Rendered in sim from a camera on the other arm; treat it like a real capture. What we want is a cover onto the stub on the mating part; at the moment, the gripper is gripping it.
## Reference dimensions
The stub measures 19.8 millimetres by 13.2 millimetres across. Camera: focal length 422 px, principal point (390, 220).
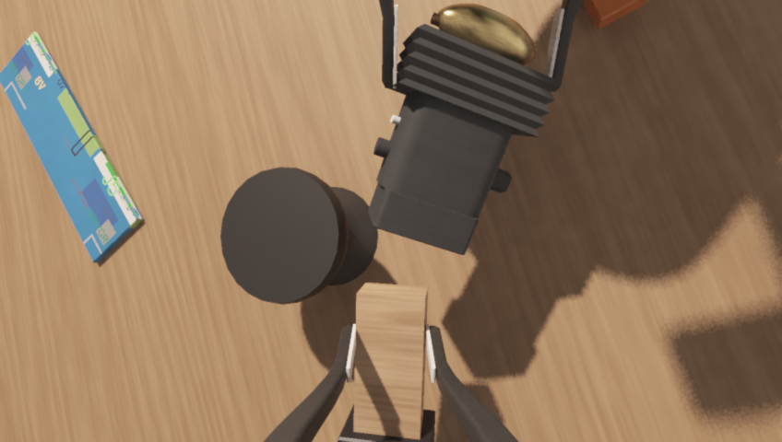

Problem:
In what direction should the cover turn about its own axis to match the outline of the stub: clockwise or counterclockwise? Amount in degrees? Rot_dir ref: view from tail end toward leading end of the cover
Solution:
17° clockwise

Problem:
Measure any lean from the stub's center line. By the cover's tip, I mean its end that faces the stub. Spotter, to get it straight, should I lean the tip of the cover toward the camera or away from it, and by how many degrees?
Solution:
Toward the camera, 4°

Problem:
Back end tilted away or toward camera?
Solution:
toward

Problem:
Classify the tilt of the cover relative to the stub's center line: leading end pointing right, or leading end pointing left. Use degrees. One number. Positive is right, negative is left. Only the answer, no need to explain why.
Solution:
-18

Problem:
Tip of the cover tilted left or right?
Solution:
Left

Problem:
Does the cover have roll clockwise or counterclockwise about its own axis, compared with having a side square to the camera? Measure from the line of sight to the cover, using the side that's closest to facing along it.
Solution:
Counterclockwise

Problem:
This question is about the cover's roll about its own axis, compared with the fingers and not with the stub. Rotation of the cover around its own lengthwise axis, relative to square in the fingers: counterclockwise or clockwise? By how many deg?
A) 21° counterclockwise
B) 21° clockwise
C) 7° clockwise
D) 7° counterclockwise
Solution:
D

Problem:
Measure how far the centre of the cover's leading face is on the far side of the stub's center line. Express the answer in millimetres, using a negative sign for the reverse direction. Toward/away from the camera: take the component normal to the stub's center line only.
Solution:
5.5

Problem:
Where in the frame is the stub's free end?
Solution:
(393, 290)

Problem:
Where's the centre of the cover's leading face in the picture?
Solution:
(413, 232)

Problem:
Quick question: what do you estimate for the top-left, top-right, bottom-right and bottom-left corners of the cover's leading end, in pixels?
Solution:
(367, 210), (446, 236), (465, 256), (373, 227)

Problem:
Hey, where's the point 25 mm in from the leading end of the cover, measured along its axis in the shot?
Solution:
(442, 155)

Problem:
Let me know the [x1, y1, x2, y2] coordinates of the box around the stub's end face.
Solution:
[356, 282, 428, 298]

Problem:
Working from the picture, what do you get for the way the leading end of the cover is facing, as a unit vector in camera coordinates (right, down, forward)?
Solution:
[-0.33, 0.92, 0.18]

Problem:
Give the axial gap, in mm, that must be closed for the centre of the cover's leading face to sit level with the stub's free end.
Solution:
16.9 mm

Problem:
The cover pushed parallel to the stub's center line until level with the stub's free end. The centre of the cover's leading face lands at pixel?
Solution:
(411, 285)

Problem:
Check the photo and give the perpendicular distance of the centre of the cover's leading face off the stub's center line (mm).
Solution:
7.8
